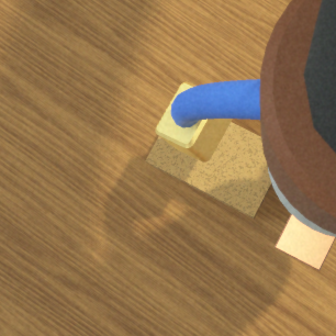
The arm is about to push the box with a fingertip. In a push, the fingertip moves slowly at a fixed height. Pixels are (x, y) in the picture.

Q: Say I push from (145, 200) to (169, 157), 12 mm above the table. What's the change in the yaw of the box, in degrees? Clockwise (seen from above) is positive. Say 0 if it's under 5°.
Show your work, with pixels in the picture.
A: In the picture, it goes mostly up.
The center of mass is at (218, 158).
The push's line passes left of the center of mass.
Pushing up, left of the center of mass, turns it clockwise.
Answer: 18
